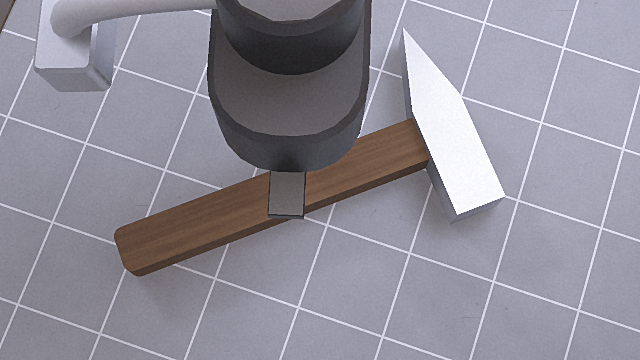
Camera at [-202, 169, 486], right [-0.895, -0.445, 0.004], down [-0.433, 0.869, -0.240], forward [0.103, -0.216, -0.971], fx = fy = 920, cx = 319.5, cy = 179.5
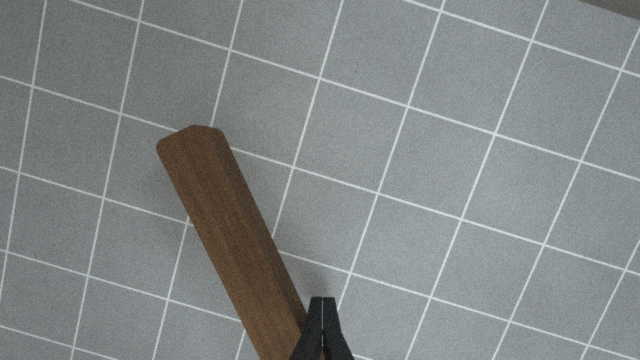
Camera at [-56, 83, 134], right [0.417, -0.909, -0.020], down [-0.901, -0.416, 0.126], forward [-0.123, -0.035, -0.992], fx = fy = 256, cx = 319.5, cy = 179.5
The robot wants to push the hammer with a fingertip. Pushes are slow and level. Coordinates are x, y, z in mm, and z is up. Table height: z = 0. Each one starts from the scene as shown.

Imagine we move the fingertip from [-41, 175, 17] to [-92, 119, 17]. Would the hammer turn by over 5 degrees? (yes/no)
no

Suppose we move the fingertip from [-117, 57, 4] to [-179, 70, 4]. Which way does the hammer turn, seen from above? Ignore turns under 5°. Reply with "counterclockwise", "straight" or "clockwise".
counterclockwise

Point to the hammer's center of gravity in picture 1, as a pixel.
[429, 144]

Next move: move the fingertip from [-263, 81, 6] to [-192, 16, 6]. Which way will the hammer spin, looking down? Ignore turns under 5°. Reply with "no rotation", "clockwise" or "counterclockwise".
no rotation

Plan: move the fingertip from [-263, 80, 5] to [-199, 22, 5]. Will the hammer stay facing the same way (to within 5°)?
Yes.
